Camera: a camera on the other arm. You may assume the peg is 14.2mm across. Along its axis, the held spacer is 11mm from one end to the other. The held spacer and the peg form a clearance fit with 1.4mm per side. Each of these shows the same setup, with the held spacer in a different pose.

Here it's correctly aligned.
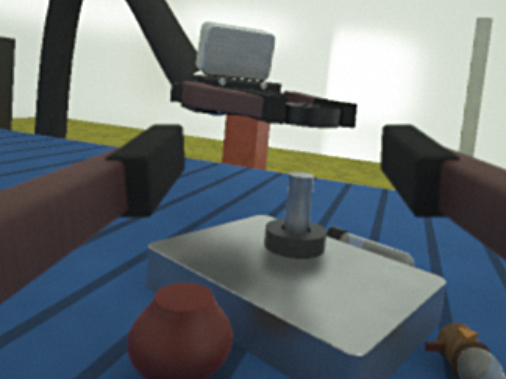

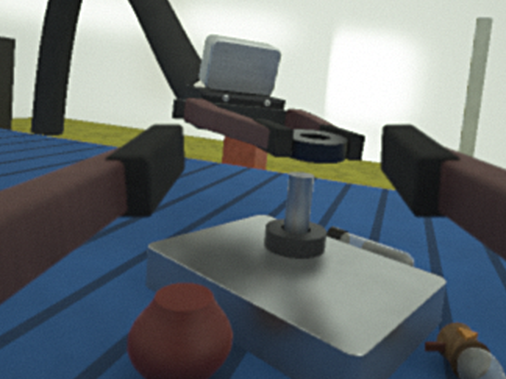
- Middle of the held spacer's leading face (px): (313, 155)
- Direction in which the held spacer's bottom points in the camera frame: [-0.10, 0.98, 0.17]

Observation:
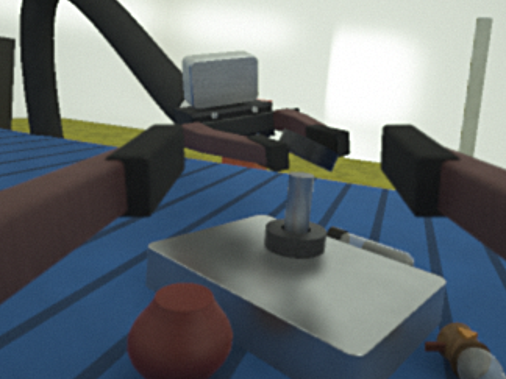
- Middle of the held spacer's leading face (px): (303, 158)
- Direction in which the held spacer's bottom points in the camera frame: [-0.44, 0.90, -0.08]

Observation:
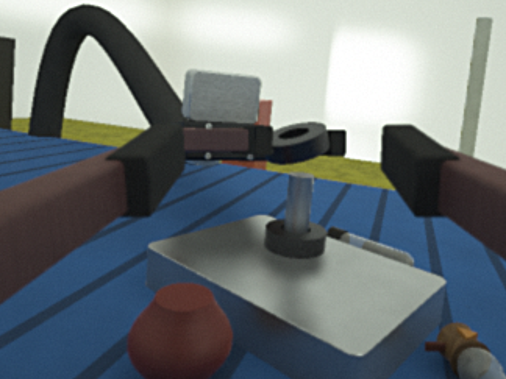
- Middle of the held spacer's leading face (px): (298, 151)
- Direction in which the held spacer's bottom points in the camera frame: [0.23, 0.94, 0.27]

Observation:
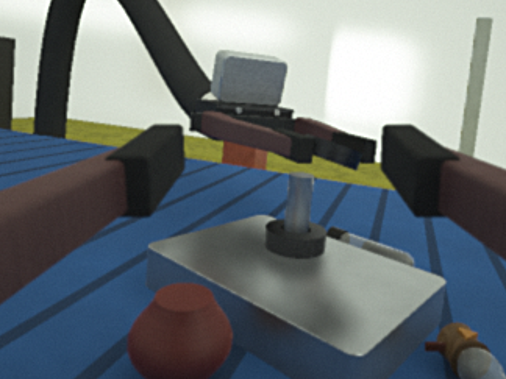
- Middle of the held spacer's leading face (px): (328, 160)
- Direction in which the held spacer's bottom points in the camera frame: [-0.34, 0.94, -0.04]
